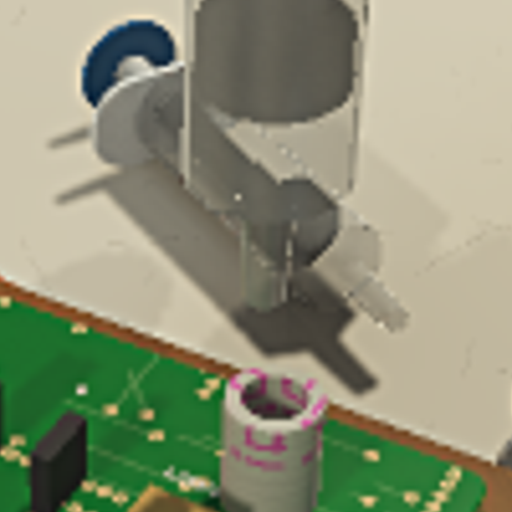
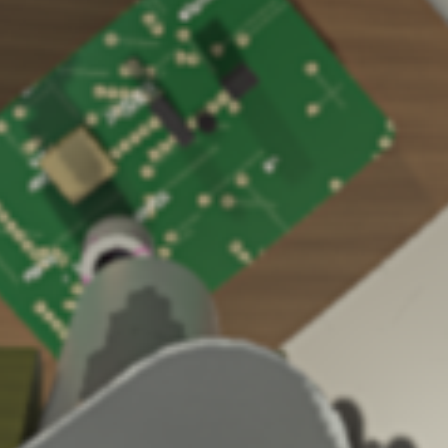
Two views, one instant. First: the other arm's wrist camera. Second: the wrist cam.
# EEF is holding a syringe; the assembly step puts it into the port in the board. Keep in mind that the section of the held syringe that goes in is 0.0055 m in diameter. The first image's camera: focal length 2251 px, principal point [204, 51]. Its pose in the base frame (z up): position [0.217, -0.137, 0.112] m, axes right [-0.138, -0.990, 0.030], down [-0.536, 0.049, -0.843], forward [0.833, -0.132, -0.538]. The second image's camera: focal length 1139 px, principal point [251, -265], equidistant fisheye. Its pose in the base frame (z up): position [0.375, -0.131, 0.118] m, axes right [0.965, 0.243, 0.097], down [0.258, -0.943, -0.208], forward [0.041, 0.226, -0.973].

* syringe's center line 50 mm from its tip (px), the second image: [138, 432]

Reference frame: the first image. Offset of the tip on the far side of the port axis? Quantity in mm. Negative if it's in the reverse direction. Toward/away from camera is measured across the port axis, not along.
4
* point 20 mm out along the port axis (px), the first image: [284, 235]

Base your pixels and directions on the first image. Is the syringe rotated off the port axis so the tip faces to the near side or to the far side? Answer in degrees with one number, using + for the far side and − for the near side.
2

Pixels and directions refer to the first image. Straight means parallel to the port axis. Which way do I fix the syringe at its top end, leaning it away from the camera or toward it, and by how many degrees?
Away from the camera, 2°
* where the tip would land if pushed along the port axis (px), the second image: [147, 270]
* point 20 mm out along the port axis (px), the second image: [114, 312]
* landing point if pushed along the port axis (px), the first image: [259, 373]
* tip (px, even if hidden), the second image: [147, 290]
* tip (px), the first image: [263, 294]
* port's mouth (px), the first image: [274, 397]
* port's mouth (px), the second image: [117, 270]

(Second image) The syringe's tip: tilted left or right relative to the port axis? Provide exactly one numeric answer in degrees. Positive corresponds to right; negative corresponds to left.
1
